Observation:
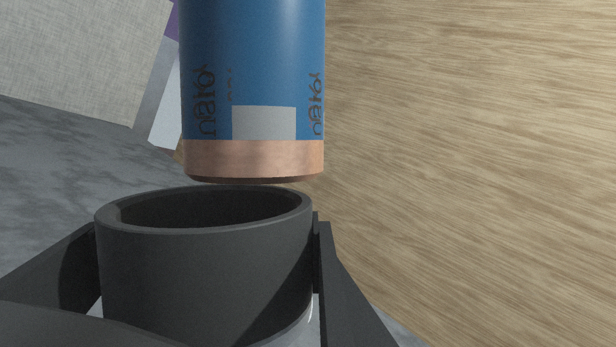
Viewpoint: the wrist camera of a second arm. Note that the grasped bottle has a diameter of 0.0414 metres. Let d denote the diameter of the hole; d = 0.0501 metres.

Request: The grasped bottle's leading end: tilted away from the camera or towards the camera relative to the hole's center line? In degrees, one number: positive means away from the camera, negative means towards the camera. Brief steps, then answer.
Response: Leading end at [255, 176]
50 mm back along its center line: [253, 4]
If it were straight, that would be at [251, 1]
The difference has a component of 2.1 px away from the camera
At about 1.22 px/mm, that's 2.1 / 1.22 = 1.7 mm
Its tail end leans asin(1.7 / 50) = 2° that way, so its leading end points towards the camera
=> -2
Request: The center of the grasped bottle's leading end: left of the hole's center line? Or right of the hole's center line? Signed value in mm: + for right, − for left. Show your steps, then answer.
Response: Leading end at [255, 176], hole at [212, 200]
Gap along the axis ≈ 6.7 mm
Pushed straight in, it lands at [256, 197]
Its miss has a component of 44.1 px right
Scale that way ≈ 3.39 px/mm
Offset = 44.1 / 3.39 = 13.0 mm
=> 13.0
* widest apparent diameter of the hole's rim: 181 px
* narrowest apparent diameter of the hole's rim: 39 px
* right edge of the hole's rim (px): [295, 196]
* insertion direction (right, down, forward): [0.00, 0.99, 0.14]
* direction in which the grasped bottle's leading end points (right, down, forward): [-0.01, 0.99, 0.11]
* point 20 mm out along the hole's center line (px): [209, 132]
